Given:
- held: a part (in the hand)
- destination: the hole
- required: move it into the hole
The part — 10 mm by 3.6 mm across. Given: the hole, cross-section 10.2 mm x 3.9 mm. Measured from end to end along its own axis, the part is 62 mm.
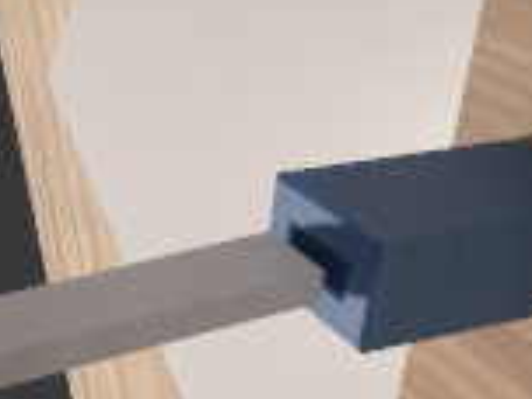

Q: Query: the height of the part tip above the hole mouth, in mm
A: 2.0 mm

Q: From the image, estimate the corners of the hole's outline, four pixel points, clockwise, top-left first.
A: (290, 224), (347, 264), (341, 299), (286, 257)

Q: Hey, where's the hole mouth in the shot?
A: (315, 260)

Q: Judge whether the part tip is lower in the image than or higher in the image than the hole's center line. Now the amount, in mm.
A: lower, 0.1 mm

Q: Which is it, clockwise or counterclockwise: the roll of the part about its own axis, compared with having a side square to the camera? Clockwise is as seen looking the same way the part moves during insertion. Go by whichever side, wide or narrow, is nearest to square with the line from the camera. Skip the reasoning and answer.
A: clockwise

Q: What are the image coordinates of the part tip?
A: (299, 264)

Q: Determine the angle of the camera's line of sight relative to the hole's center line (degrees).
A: 56 degrees

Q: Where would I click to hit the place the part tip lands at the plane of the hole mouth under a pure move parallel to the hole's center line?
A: (315, 261)
